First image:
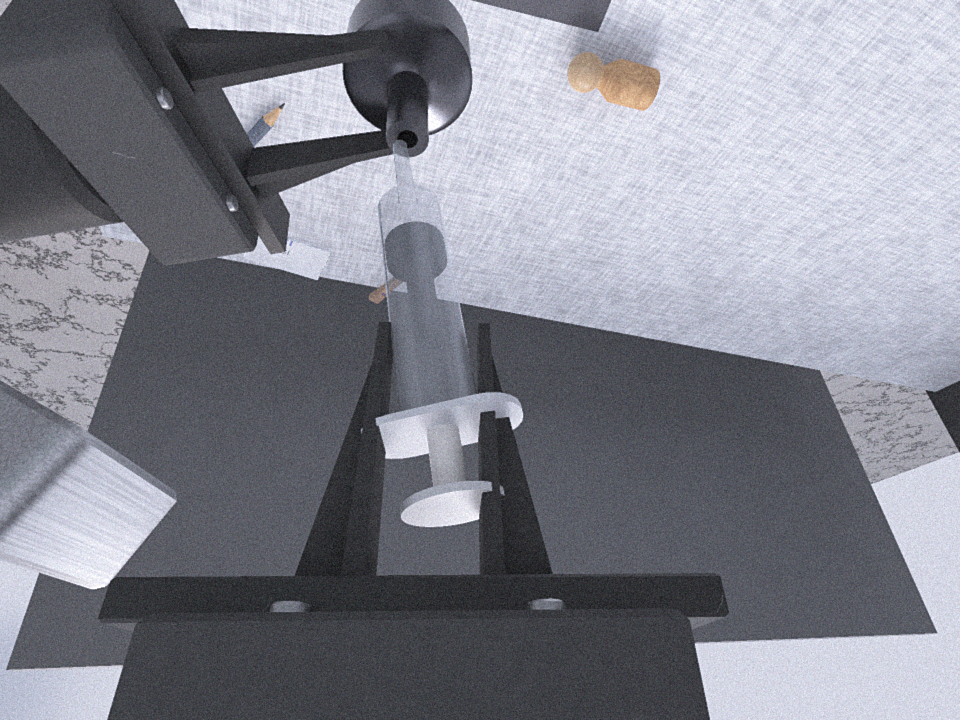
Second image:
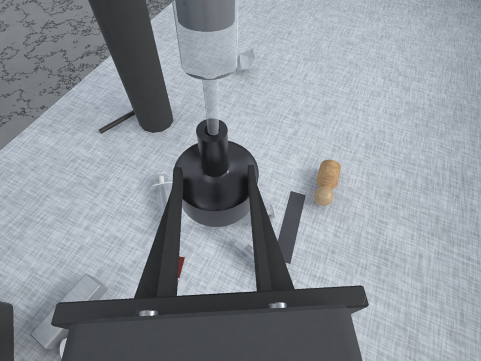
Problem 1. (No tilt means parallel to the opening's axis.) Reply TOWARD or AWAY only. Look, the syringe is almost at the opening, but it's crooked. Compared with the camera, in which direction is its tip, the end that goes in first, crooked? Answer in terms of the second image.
TOWARD
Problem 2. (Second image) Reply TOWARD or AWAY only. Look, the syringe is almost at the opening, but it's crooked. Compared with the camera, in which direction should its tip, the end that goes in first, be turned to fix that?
AWAY
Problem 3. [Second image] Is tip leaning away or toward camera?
toward
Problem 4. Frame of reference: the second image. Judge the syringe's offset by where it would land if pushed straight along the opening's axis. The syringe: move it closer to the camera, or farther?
Farther
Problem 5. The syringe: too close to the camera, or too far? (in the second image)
Too close
